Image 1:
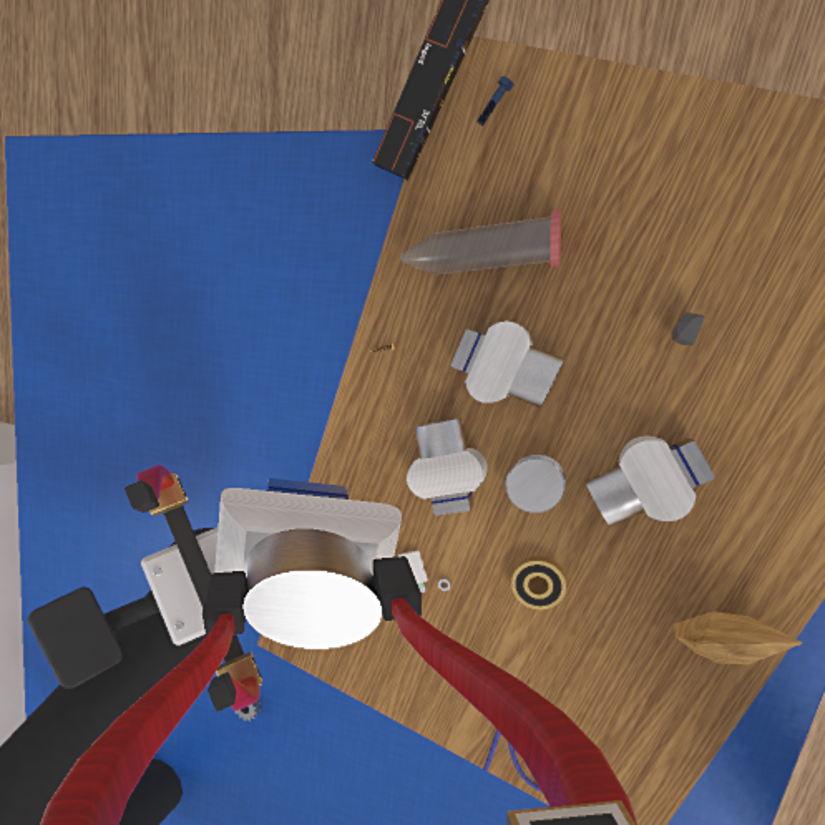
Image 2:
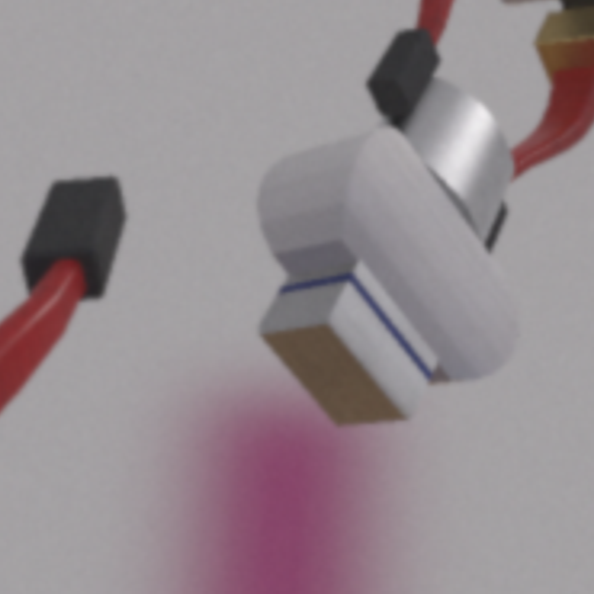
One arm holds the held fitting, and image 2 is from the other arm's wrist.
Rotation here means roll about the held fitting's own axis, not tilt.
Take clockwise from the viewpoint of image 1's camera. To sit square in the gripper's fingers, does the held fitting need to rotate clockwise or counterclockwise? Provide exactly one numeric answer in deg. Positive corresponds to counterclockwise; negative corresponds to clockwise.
12

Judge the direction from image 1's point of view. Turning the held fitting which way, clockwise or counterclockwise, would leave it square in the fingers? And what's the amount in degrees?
12° counterclockwise

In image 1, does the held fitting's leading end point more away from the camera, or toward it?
Away
